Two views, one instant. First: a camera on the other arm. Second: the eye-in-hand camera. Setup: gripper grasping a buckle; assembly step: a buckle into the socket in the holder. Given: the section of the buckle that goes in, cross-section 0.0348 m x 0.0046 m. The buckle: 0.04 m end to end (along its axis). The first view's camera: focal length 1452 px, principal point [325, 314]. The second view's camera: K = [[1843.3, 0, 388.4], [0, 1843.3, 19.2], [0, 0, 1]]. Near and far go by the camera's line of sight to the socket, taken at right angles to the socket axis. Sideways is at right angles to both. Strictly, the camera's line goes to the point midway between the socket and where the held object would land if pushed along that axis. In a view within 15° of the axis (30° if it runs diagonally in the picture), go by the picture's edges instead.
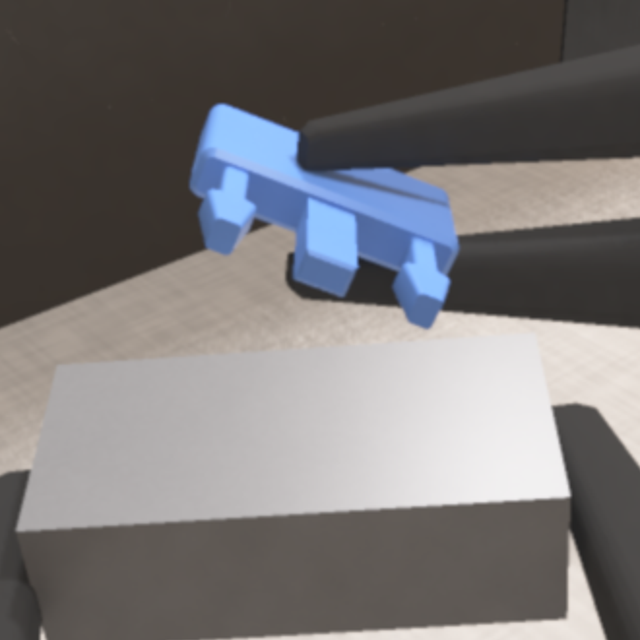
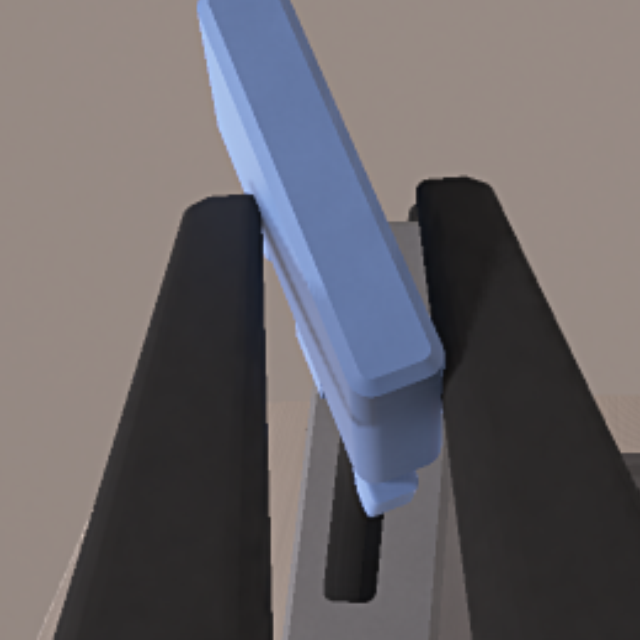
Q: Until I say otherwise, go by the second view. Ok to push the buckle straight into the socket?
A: Not yet. Swing the buckle's tail end 8 degrees left and 4 degrees away from the camera, pivoting on its leading end. Twist it 27 degrees clockwise, as seen from its tail end. Move the buckle 3 mm away from the camera. Then push it straight in.
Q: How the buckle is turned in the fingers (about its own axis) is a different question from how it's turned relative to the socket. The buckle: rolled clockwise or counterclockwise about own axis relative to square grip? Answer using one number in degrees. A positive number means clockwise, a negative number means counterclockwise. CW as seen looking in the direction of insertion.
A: -17
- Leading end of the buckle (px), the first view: [325, 274]
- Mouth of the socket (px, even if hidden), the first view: [304, 393]
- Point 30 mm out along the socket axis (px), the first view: [305, 250]
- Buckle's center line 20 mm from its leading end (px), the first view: [325, 215]
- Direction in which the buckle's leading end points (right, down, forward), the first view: [0.00, 0.44, -0.90]
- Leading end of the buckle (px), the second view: [332, 361]
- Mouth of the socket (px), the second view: [365, 436]
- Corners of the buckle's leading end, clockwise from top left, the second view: [256, 233], [299, 218], [415, 500], [368, 518]
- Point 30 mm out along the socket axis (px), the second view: [310, 323]
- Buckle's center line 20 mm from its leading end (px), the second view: [323, 271]
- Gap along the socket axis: 27 mm
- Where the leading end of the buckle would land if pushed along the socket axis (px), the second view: [378, 458]
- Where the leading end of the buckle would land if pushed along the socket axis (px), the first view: [326, 403]
